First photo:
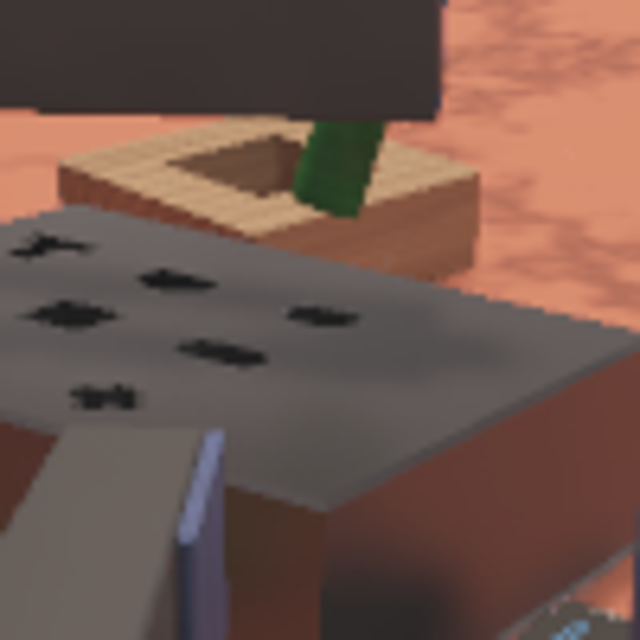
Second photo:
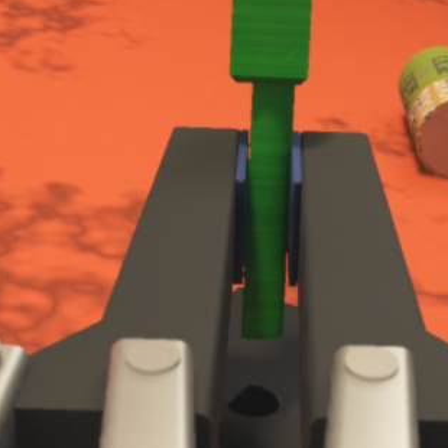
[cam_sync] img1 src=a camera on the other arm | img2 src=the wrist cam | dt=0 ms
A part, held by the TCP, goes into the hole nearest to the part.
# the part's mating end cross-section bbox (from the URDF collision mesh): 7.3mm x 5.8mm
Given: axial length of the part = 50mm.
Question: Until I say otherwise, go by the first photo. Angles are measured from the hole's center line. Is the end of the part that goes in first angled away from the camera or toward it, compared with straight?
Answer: toward
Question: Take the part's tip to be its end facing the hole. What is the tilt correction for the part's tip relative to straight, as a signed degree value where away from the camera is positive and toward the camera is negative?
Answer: +2.5°
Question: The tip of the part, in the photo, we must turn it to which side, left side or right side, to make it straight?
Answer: right
